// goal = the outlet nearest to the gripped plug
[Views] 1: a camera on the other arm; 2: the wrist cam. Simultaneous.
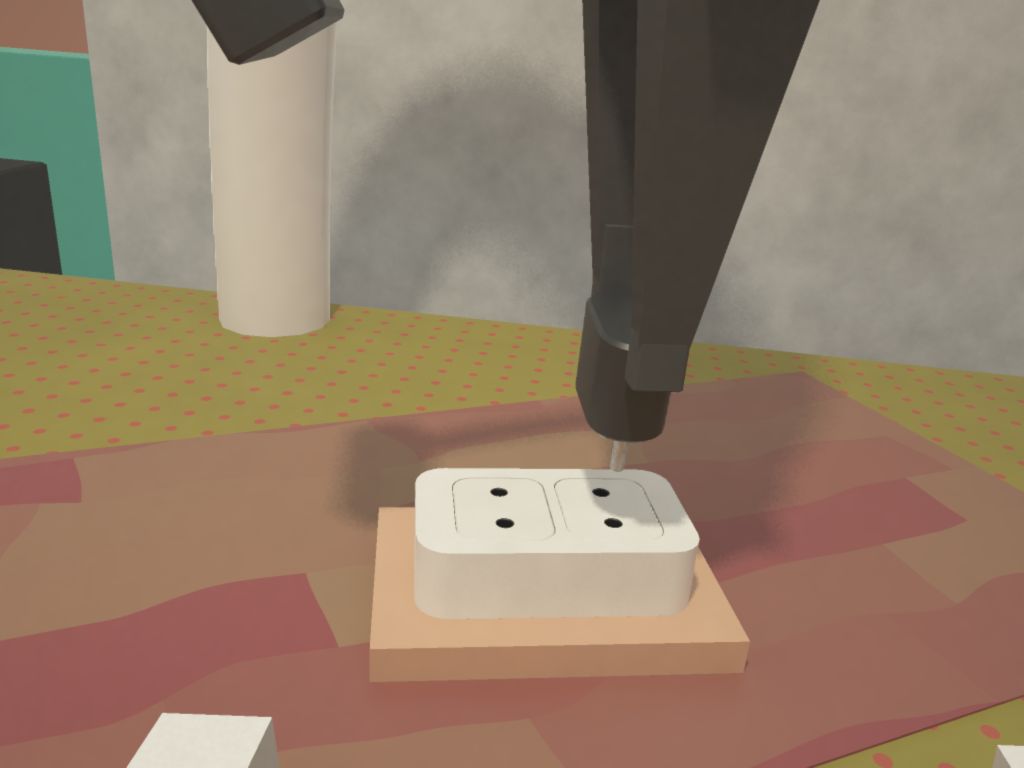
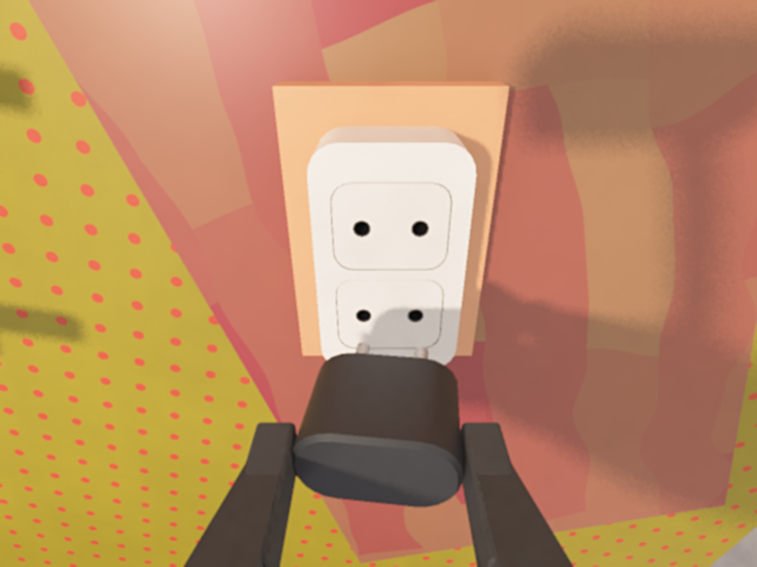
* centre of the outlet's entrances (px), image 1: (607, 507)
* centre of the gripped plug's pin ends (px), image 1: (610, 451)
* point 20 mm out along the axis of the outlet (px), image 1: (613, 452)
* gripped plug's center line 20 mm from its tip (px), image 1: (619, 397)
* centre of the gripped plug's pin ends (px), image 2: (392, 348)
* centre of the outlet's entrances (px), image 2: (389, 315)
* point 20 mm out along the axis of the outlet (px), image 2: (390, 350)
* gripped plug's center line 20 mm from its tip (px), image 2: (386, 392)
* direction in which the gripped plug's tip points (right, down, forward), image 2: [0.11, -0.51, 0.85]
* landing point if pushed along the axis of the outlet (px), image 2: (390, 313)
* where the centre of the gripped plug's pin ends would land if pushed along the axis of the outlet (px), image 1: (603, 506)

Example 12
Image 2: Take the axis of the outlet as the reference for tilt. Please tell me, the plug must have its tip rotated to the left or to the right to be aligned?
To the left.

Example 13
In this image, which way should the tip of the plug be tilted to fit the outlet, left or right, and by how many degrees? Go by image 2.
Left, 7 degrees

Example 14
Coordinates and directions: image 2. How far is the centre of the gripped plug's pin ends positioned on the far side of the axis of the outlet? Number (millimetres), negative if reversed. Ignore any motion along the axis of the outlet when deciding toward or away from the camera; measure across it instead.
-1.0

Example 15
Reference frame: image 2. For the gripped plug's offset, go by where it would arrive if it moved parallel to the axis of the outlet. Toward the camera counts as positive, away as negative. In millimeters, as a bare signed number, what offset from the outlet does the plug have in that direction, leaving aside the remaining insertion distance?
1.0

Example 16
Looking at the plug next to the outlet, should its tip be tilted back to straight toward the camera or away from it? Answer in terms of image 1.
Its tip should be tilted back toward the camera.

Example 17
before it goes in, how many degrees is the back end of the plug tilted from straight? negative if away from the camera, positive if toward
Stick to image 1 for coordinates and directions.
+6°

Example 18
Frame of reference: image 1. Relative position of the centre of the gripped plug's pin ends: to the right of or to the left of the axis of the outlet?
left

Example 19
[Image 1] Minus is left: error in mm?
-1.1 mm
